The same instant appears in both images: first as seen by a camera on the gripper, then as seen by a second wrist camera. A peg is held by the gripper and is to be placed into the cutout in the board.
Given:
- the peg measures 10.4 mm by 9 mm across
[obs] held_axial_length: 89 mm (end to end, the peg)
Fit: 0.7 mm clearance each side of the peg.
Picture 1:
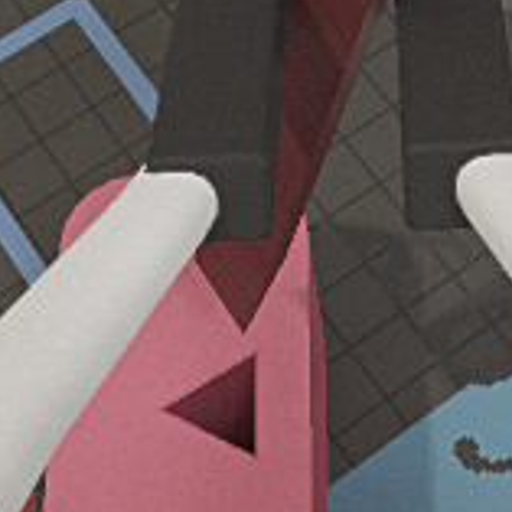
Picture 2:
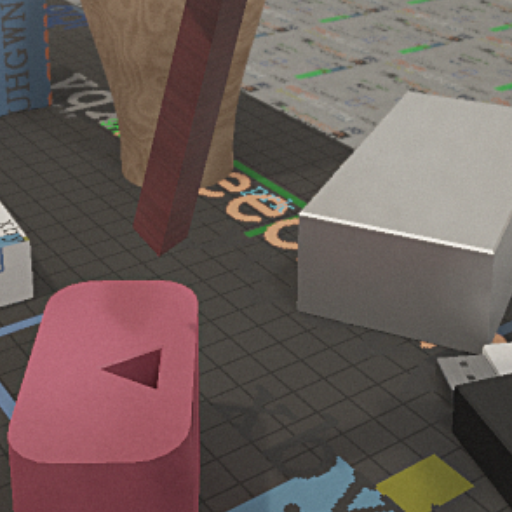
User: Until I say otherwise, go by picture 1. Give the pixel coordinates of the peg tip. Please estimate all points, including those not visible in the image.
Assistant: [240, 286]

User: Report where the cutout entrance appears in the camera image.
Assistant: [224, 404]

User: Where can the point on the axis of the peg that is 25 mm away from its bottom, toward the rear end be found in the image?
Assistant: [276, 185]

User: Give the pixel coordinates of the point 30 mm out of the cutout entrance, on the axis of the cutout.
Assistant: [197, 303]

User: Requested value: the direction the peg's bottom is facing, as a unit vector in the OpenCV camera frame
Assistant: [-0.23, 0.58, 0.78]

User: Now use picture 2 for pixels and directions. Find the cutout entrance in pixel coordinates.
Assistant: [139, 366]

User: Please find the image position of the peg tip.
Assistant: [159, 243]

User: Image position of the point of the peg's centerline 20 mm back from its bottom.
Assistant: [182, 145]

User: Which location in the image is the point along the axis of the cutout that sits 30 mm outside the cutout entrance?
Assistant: [134, 220]

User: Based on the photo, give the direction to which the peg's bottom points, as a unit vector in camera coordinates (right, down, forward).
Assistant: [-0.24, 0.93, 0.27]

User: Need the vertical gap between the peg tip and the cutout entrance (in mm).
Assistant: 22.7 mm

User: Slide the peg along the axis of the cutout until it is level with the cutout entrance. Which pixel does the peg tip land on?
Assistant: [162, 351]

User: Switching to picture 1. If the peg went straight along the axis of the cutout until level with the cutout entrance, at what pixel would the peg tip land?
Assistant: [257, 363]

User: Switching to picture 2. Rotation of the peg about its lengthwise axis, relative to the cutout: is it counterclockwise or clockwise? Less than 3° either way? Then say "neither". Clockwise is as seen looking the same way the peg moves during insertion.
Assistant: Clockwise

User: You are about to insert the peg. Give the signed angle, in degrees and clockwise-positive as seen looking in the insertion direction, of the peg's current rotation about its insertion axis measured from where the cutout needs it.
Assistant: +26.9°

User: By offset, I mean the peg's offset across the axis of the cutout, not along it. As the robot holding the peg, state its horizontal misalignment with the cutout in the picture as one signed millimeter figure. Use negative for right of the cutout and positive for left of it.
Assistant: -4.3 mm

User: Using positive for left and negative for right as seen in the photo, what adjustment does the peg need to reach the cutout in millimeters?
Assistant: +4.3 mm

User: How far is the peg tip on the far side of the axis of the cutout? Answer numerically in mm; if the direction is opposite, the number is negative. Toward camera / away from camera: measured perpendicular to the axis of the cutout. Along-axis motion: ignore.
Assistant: +4.4

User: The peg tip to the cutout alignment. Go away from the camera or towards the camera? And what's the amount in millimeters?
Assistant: Towards, 4.4 mm

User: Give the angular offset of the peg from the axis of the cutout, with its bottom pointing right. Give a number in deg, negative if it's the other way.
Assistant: -13.7

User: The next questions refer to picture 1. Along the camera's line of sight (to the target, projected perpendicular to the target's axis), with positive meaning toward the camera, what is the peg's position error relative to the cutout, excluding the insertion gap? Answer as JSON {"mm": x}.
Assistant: {"mm": -3.7}
